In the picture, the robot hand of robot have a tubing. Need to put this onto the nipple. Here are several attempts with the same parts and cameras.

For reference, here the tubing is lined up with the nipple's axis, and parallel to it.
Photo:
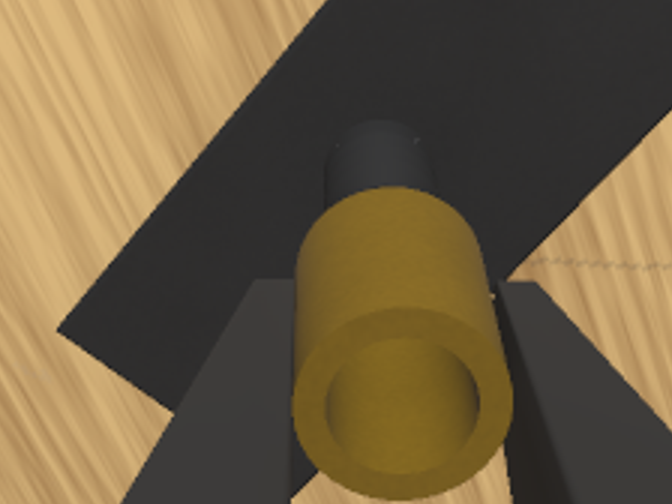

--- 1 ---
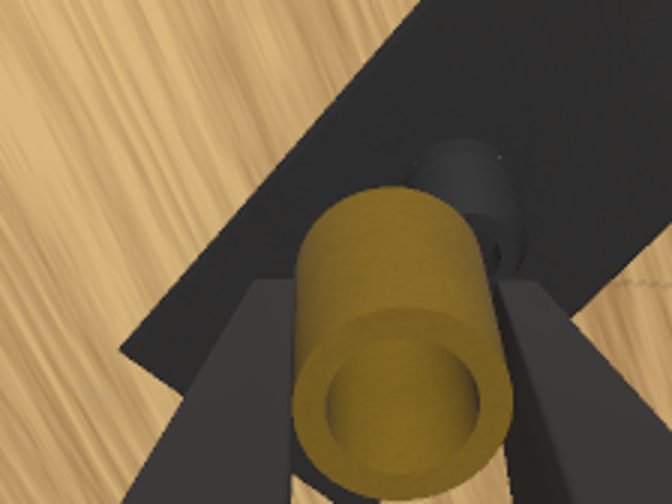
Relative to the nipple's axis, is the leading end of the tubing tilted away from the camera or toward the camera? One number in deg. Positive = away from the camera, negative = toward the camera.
+2

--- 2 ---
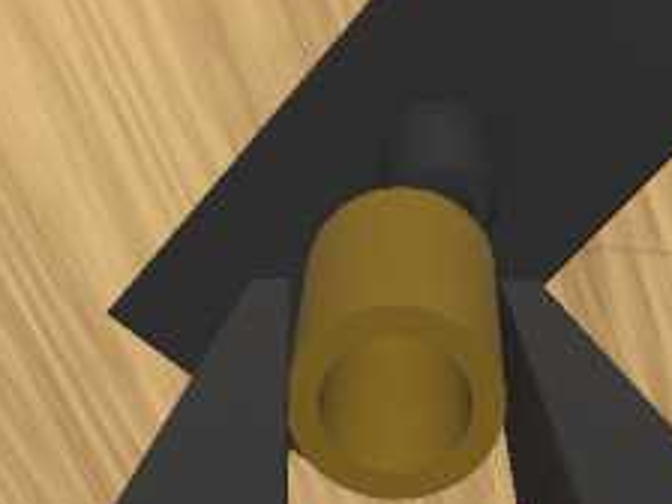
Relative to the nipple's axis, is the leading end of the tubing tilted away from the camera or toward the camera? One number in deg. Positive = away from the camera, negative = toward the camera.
0
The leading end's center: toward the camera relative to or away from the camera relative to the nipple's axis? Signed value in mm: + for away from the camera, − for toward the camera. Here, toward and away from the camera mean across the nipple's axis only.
+1.8

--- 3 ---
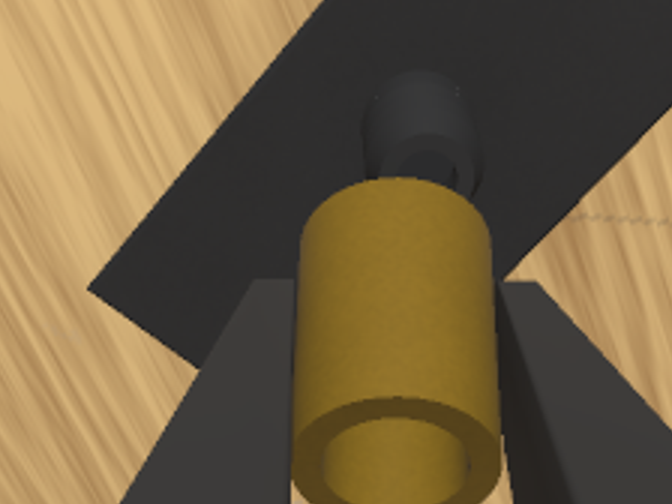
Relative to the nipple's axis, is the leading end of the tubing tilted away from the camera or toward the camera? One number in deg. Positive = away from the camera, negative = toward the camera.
-20
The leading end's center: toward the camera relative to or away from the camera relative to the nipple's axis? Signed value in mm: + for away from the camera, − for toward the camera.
+1.8

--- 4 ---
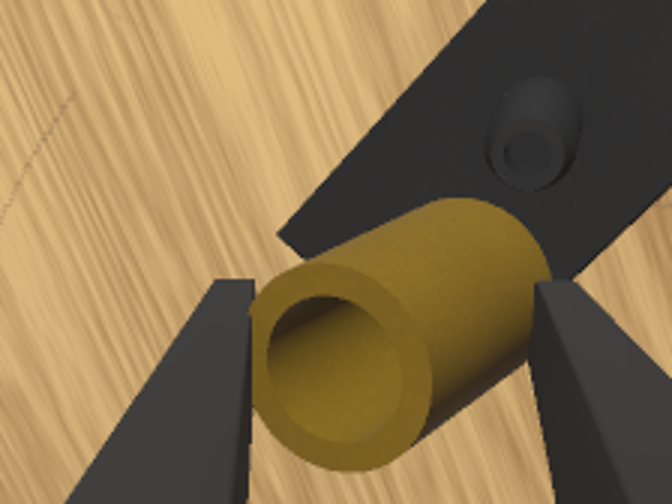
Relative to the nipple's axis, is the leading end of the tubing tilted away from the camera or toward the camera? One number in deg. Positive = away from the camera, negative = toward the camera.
0
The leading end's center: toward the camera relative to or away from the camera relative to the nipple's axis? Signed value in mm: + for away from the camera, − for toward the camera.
-4.3

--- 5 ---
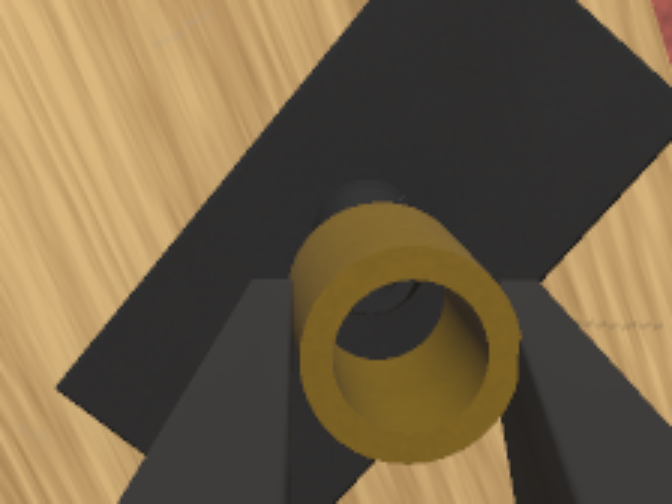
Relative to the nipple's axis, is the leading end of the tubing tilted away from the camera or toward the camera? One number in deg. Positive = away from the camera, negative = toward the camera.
+6
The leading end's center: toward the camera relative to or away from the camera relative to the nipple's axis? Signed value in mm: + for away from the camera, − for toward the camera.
-2.3

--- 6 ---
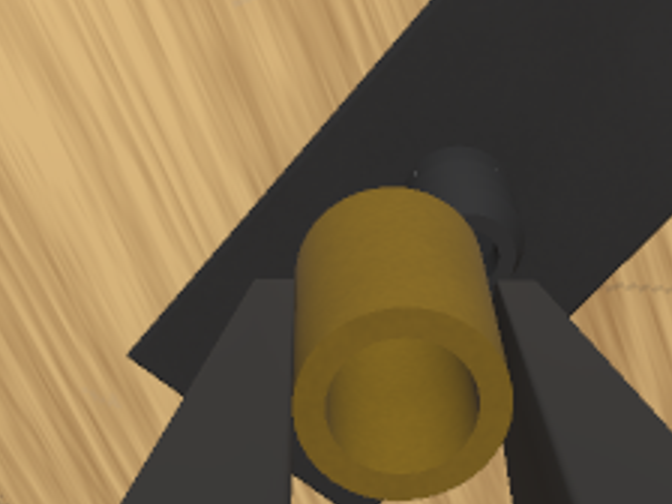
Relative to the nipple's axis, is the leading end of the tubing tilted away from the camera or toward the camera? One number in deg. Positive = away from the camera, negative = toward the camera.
0
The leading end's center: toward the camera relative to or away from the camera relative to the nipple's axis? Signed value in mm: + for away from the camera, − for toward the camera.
-3.8

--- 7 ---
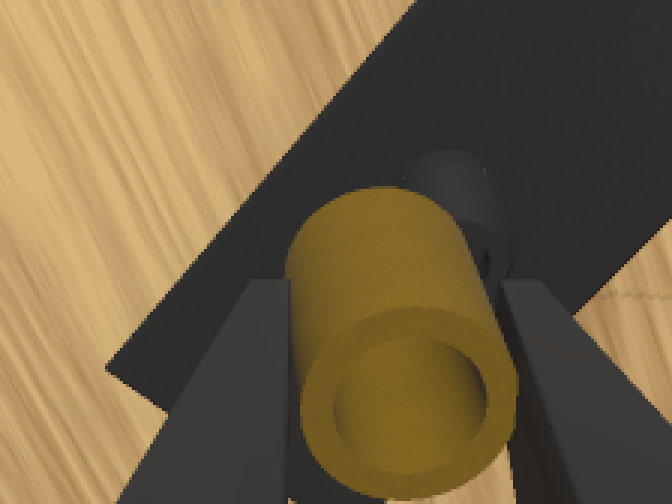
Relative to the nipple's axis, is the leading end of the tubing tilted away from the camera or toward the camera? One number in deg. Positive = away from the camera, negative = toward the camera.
-1
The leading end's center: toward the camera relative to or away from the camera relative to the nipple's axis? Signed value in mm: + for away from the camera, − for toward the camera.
-2.0
